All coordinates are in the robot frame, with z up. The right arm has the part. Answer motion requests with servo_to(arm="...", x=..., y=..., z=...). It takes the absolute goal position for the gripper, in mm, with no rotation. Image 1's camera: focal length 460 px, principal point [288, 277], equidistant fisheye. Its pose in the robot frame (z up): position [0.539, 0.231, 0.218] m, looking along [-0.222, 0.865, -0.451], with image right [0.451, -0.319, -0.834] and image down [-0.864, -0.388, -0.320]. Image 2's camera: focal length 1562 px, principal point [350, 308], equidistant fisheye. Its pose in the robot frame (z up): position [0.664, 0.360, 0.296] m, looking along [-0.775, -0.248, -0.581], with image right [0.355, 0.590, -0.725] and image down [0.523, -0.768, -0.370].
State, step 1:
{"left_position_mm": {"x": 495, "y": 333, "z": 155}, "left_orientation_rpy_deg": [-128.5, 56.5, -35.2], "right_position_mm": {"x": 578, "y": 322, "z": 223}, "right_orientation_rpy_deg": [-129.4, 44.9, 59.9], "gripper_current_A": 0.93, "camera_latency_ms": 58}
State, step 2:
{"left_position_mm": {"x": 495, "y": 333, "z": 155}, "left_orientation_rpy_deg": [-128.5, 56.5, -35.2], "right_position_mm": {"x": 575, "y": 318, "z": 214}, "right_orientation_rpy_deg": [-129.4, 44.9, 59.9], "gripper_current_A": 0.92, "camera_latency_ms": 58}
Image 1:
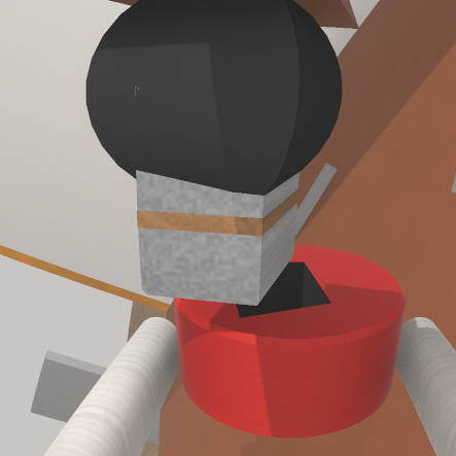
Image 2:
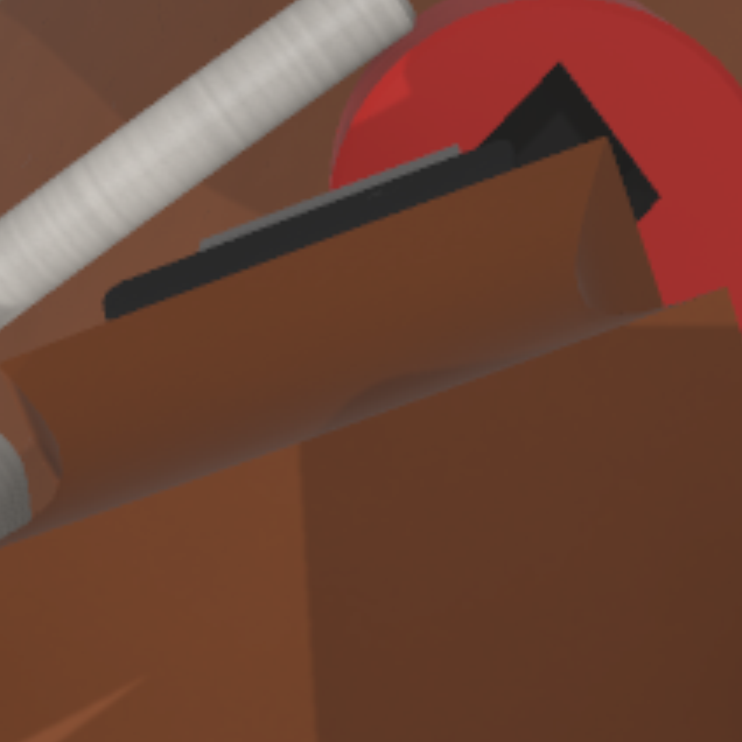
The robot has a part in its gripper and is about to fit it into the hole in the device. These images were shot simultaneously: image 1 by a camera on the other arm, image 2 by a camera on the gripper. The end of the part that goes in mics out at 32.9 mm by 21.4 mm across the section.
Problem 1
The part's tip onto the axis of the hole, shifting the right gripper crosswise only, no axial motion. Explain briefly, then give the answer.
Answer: Now at {"x": 575, "y": 318, "z": 214}
Move by {"x": 7, "y": 16, "z": -14}
x: 575 + 7 = 582
y: 318 + 16 = 334
z: 214 - 14 = 200
Answer: servo_to(arm="right", x=582, y=334, z=200)
